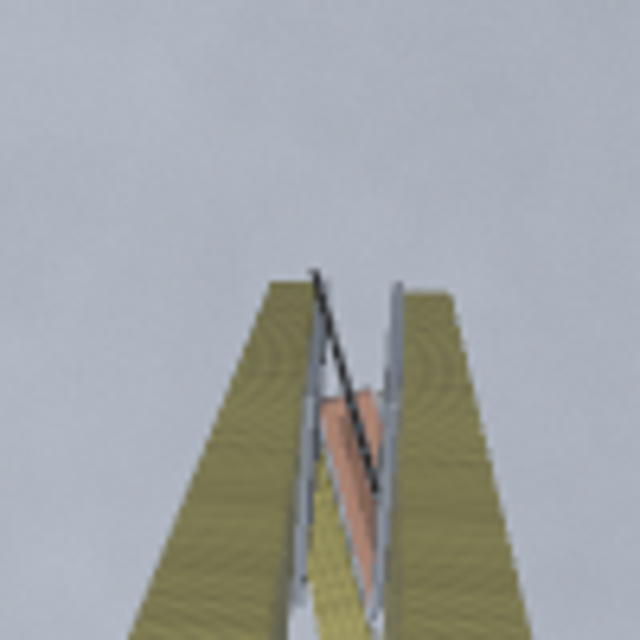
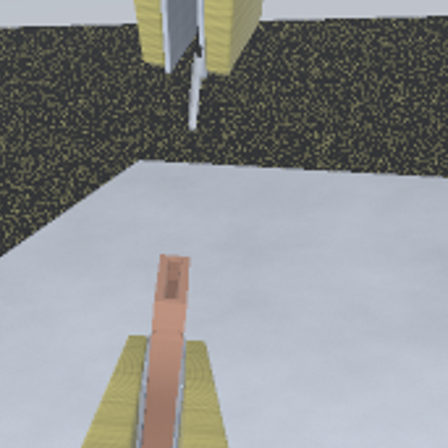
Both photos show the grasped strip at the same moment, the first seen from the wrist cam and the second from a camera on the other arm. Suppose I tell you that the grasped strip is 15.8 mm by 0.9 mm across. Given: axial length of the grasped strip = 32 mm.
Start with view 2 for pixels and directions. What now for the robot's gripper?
Swing the grasped strip's tail end 6 degrees towards the camera, pivoting on its tip. Move the grasped strip 0.6 mm left and 9.0 mm towards the camera. Then push it straight in.

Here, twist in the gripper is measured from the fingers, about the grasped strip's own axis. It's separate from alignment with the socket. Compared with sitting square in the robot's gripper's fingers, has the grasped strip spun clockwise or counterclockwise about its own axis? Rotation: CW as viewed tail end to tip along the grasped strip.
Counterclockwise

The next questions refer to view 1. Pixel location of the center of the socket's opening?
[371, 502]

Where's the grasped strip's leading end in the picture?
[355, 415]

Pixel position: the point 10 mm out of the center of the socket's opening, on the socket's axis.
[372, 510]

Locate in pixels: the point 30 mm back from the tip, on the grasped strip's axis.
[345, 382]

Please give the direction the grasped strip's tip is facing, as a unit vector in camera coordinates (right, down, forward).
[0.04, -0.01, 1.00]

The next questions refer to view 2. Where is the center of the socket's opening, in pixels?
[172, 277]

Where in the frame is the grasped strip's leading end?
[191, 122]

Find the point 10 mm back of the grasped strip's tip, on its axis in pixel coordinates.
[198, 55]

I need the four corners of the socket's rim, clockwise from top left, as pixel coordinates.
[169, 258], [180, 259], [176, 298], [165, 297]

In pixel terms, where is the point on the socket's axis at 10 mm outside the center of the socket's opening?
[178, 219]

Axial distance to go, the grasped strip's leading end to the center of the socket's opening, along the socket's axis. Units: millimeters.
23.0 mm

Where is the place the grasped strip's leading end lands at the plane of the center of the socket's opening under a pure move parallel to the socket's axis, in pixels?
[178, 258]

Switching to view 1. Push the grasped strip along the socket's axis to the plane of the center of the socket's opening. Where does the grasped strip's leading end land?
[354, 408]
